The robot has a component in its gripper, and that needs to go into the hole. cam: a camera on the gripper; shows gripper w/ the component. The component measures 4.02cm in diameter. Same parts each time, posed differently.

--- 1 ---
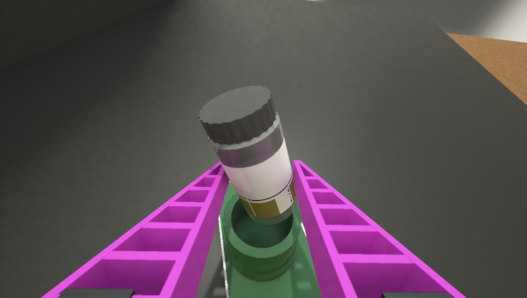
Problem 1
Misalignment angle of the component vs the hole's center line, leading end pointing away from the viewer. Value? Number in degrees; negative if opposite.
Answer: -4
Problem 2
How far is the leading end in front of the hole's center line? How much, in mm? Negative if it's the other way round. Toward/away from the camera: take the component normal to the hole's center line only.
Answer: -4.3

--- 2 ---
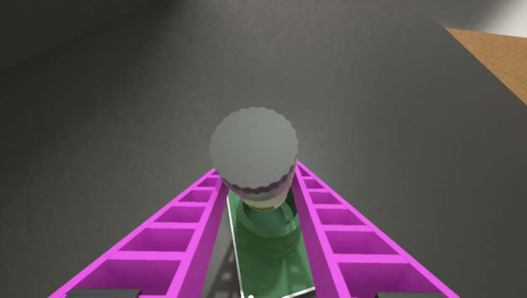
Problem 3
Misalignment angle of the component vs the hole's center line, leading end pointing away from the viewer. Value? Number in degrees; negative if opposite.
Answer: 22
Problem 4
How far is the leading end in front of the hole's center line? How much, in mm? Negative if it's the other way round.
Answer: -1.9

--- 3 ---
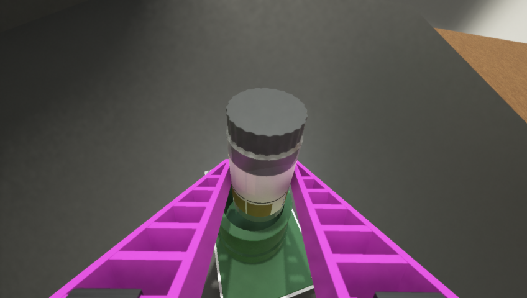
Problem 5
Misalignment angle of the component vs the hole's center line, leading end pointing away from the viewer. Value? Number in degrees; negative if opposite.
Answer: 0
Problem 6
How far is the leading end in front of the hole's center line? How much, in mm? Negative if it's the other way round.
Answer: 0.8

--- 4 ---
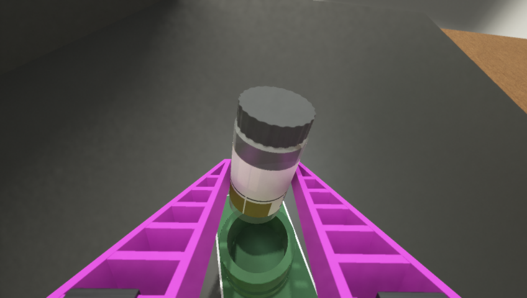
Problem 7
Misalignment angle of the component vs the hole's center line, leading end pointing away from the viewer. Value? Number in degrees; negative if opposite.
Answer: -3
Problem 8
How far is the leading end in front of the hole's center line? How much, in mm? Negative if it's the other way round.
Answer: -17.8

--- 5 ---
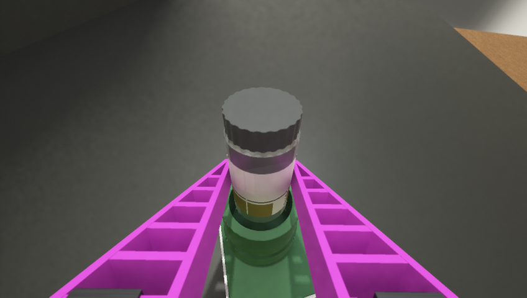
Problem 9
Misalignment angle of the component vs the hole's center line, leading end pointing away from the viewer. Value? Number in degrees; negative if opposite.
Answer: 0
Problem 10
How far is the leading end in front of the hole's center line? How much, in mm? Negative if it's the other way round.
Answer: 0.0

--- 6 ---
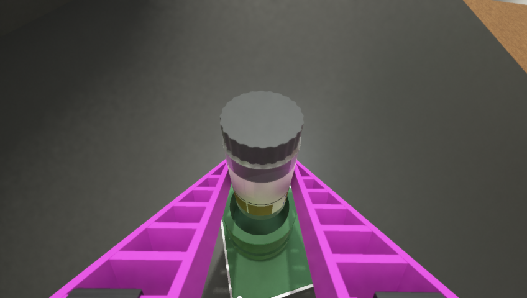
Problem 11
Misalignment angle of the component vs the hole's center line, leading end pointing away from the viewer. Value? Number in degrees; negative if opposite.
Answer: 0
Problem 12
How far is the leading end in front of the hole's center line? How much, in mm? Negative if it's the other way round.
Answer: -2.2

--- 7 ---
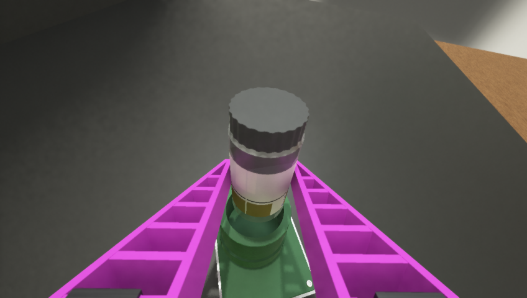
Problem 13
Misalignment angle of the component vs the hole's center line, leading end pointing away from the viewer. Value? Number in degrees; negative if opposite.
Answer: 0
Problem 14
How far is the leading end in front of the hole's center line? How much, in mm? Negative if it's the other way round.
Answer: 2.0

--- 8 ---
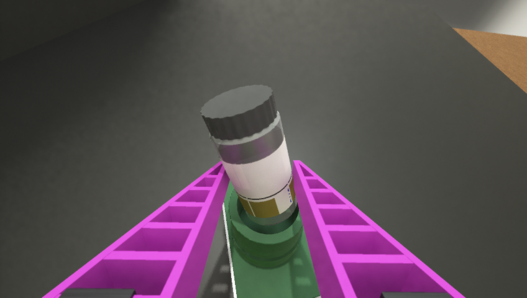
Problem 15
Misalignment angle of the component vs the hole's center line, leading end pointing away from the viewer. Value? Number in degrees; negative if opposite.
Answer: -8
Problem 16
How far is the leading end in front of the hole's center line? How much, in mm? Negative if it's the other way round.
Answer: 3.9
